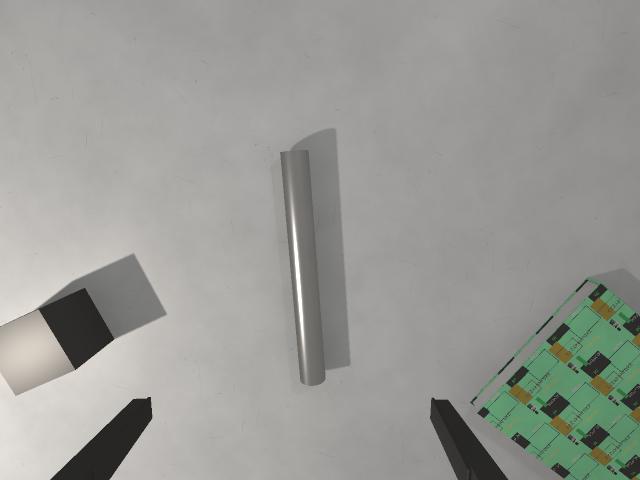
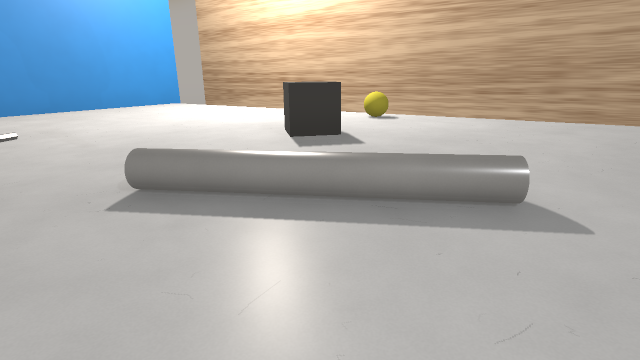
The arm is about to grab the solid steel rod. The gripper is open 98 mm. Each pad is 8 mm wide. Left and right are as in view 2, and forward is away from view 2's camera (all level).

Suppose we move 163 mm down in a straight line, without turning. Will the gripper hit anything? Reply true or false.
false
